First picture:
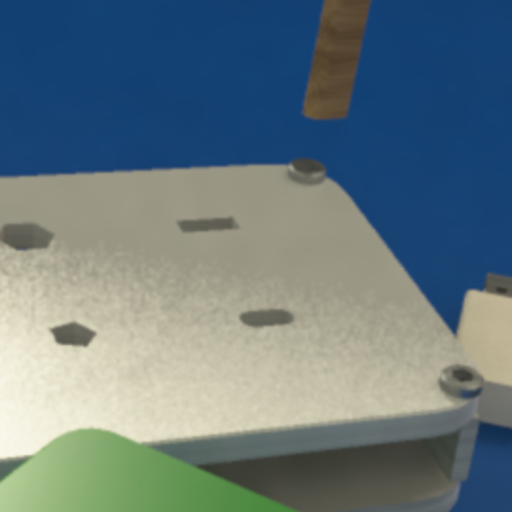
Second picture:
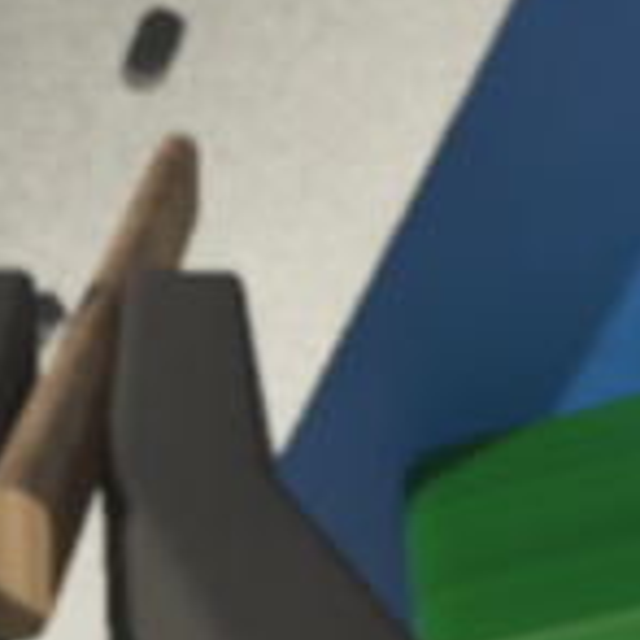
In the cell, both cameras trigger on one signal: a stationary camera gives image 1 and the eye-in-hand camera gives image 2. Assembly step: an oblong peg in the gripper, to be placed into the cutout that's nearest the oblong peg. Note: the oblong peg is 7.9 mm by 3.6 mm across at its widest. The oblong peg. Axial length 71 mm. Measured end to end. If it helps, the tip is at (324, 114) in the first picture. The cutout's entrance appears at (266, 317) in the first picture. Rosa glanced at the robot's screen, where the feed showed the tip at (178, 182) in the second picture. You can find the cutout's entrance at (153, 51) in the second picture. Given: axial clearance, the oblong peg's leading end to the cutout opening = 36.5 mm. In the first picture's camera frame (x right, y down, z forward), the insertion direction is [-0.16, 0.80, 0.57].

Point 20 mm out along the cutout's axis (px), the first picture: (281, 206)
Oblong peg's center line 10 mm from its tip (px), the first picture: (337, 48)
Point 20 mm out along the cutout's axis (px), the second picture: (142, 132)
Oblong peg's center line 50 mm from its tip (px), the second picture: (81, 408)
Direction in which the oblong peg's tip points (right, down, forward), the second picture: [0.08, -0.35, 0.93]
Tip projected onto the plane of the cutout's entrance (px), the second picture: (192, 25)
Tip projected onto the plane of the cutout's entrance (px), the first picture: (294, 324)
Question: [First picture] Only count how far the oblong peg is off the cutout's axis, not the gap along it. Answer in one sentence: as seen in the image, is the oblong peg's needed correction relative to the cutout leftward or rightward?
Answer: Its needed correction is leftward.
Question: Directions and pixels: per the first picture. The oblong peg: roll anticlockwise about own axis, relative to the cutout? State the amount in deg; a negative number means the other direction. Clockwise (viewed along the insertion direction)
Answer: 23
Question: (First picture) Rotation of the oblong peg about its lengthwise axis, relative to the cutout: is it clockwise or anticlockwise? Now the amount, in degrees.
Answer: Anticlockwise, 23°
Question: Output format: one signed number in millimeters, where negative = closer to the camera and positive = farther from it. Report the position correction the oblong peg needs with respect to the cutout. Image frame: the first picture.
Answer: 1
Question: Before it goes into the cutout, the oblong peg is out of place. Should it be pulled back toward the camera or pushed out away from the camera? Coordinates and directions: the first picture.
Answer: Pushed out
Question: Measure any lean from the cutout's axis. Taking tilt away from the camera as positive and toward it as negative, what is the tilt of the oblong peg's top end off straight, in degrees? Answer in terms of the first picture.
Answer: +9°
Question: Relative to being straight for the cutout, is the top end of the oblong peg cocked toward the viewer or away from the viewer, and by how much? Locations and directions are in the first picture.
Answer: Away from the viewer, 9°
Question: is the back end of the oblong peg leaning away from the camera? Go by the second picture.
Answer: no
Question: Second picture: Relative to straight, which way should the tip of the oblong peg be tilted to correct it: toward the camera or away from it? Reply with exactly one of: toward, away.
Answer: toward
